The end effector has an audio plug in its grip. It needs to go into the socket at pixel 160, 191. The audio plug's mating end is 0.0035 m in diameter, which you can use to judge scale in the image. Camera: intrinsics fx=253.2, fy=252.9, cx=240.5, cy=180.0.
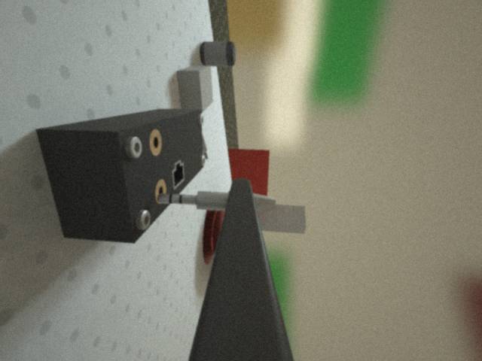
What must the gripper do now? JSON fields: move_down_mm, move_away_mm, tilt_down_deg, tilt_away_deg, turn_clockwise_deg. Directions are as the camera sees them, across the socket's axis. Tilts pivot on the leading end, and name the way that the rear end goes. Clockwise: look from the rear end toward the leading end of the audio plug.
{"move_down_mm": -2.5, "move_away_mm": 6.8, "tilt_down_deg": 0, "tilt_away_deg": -6, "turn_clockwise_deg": 0}

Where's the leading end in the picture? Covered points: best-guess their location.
(158, 198)

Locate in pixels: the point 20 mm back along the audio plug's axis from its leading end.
(214, 201)

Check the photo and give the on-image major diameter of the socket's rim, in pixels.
11

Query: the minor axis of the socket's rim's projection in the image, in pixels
4

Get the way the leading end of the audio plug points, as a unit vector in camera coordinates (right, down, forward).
[-1.00, -0.05, 0.00]

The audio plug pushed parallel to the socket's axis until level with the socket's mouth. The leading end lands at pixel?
(152, 197)
